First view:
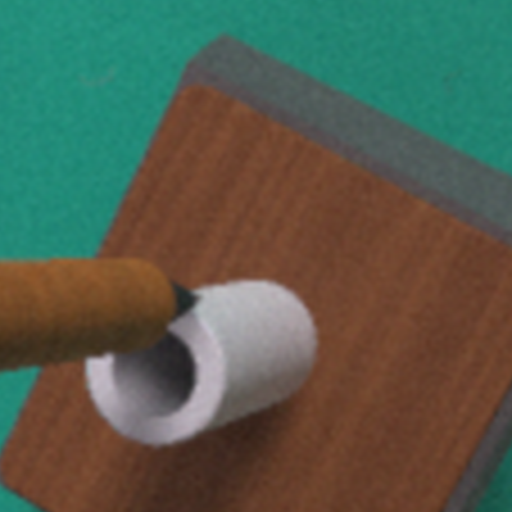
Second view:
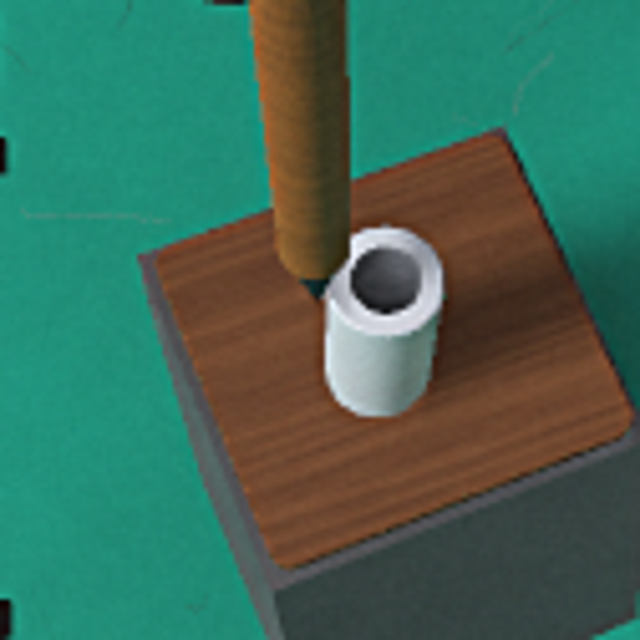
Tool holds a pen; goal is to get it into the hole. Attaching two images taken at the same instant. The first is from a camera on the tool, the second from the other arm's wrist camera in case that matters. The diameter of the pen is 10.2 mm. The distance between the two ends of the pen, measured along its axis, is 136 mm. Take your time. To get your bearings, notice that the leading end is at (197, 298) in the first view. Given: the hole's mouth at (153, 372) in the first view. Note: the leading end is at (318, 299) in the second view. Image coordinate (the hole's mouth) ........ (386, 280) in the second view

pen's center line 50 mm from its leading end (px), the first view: (25, 314)
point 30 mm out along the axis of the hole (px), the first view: (55, 401)
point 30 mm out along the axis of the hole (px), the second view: (393, 200)
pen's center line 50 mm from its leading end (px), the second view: (309, 168)
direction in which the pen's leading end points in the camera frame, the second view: [-0.08, 0.32, 0.94]
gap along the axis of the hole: 0.2 mm
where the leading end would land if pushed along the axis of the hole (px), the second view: (318, 299)
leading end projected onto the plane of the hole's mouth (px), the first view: (198, 298)
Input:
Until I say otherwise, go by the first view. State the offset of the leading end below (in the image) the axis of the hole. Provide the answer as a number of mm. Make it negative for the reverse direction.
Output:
-7.3
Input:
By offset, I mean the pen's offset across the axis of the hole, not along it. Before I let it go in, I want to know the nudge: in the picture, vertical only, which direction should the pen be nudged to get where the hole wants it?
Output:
Down
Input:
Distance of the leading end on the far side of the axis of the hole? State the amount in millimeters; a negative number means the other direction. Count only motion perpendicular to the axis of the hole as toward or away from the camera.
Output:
-7.7
